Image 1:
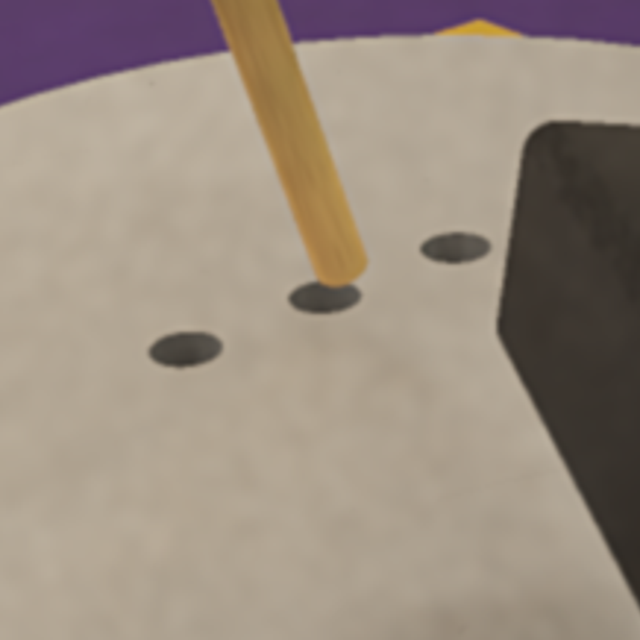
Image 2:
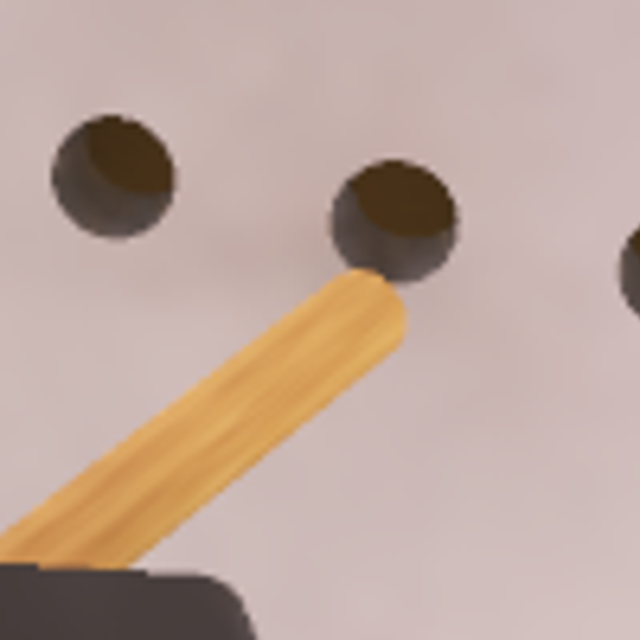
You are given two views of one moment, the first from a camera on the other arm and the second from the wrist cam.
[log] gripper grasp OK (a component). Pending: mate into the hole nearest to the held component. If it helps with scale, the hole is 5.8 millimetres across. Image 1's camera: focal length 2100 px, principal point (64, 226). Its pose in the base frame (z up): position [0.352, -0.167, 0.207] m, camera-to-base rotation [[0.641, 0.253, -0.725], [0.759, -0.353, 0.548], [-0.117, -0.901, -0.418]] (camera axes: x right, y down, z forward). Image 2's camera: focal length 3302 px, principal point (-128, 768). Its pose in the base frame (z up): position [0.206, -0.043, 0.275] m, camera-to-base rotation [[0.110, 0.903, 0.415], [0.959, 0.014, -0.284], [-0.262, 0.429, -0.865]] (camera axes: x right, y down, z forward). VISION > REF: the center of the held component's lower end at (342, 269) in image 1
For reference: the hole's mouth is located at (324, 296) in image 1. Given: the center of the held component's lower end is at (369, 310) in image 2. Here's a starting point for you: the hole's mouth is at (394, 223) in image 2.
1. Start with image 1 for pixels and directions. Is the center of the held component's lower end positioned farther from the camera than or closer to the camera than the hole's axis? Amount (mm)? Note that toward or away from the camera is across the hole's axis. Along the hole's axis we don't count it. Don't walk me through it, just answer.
closer, 3 mm
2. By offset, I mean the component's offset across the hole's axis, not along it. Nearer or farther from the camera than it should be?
nearer
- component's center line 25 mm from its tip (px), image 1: (254, 27)
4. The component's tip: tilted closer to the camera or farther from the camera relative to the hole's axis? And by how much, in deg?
farther, 20°
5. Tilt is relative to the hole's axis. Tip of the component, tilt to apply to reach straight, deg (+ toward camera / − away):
20°
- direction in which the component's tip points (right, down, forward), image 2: [0.59, -0.48, 0.65]
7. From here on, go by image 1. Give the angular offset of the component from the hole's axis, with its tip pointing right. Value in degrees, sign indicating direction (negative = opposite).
11
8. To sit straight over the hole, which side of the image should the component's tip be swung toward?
Left
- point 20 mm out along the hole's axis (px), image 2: (330, 369)
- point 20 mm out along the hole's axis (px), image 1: (307, 58)
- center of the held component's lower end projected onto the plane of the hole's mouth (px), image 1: (345, 310)
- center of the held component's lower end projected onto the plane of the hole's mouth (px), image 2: (380, 285)
